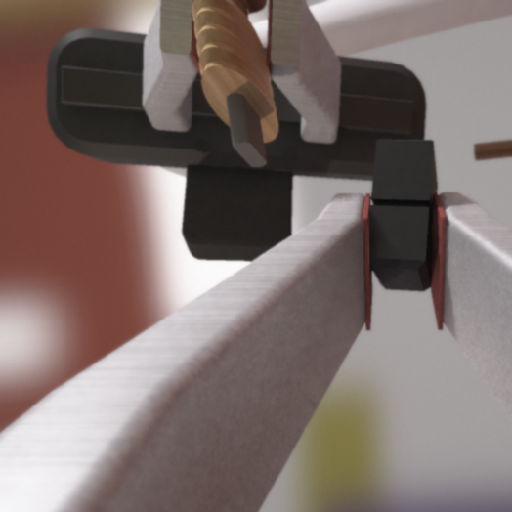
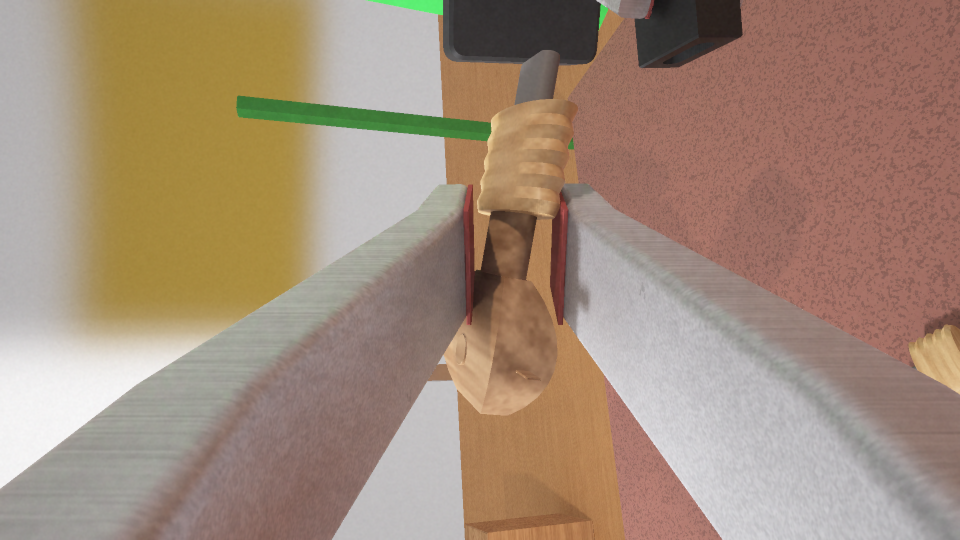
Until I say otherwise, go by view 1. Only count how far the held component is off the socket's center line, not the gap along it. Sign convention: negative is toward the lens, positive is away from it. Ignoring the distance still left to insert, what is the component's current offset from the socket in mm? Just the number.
8.9

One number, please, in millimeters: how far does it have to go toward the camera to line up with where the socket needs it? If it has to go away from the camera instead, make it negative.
+8.9 mm

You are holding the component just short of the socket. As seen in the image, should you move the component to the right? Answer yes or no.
Yes

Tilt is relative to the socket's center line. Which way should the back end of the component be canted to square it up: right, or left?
It should be canted right.
